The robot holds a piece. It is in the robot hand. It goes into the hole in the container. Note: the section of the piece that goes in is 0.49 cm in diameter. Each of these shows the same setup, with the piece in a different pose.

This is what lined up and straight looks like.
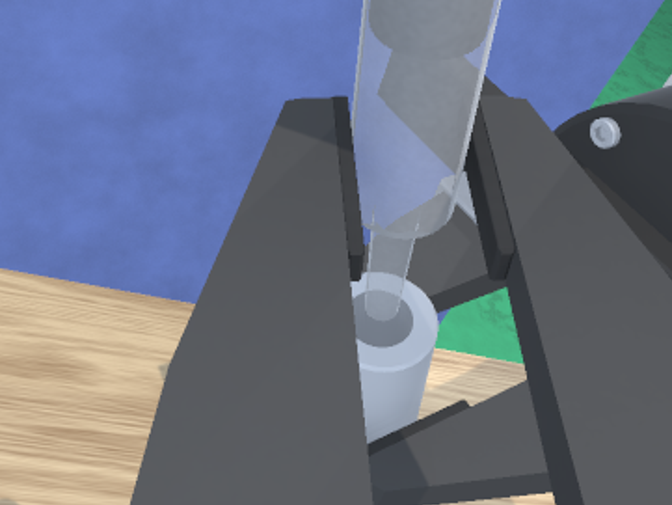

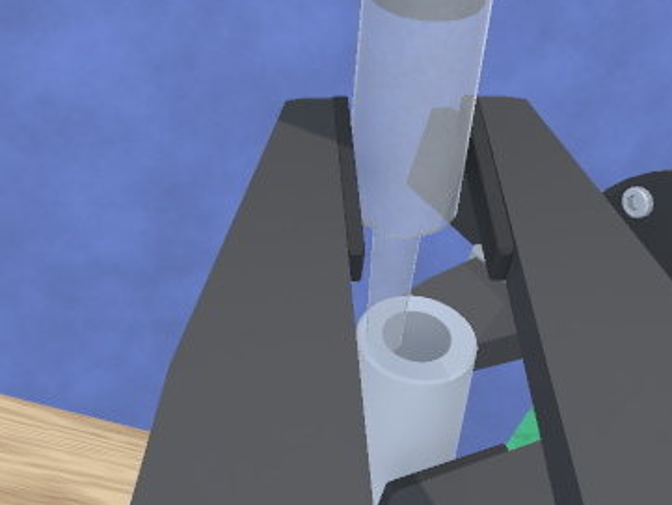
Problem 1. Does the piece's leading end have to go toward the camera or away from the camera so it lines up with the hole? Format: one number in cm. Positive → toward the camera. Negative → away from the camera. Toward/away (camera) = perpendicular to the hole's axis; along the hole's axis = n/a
-0.40

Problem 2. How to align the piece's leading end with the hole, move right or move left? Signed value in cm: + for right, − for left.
0.36

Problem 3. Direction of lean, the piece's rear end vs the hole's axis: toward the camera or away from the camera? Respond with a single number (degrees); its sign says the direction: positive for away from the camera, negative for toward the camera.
0

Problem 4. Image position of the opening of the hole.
[416, 335]

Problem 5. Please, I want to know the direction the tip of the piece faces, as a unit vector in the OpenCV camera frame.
[-0.01, 0.83, 0.56]

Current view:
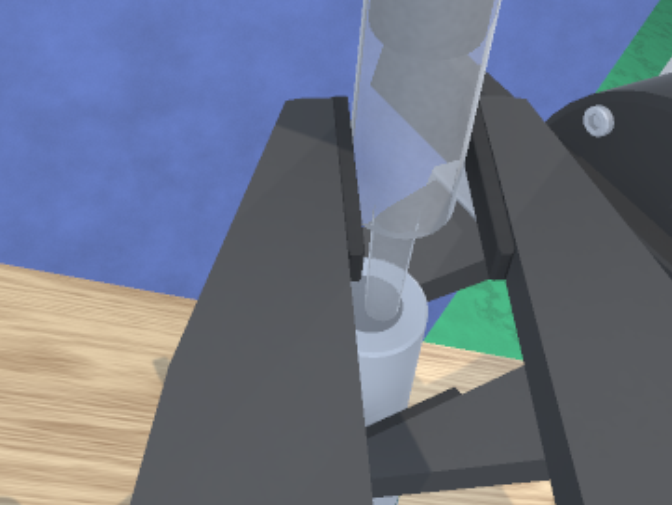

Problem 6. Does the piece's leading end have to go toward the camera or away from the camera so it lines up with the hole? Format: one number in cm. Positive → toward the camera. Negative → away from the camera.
-0.02

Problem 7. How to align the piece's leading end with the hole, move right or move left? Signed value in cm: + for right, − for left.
-0.15

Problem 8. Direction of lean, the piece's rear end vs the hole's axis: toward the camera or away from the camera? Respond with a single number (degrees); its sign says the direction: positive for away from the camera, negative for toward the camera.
0

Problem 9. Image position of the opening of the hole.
[368, 303]

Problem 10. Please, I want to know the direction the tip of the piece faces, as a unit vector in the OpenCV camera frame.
[0.00, 0.70, 0.71]
